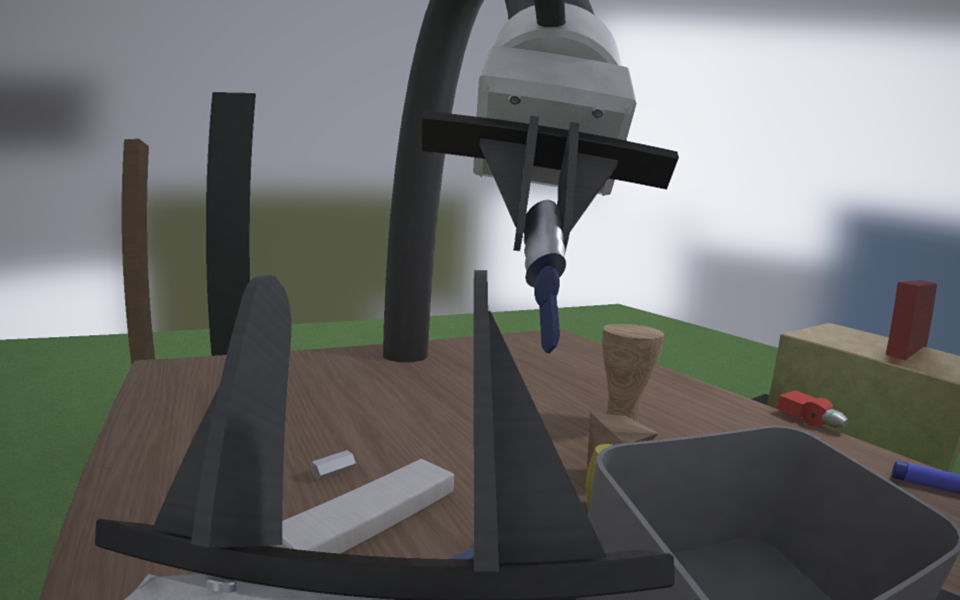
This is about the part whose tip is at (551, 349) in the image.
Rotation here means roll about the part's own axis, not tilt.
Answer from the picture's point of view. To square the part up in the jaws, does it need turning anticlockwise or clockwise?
anticlockwise
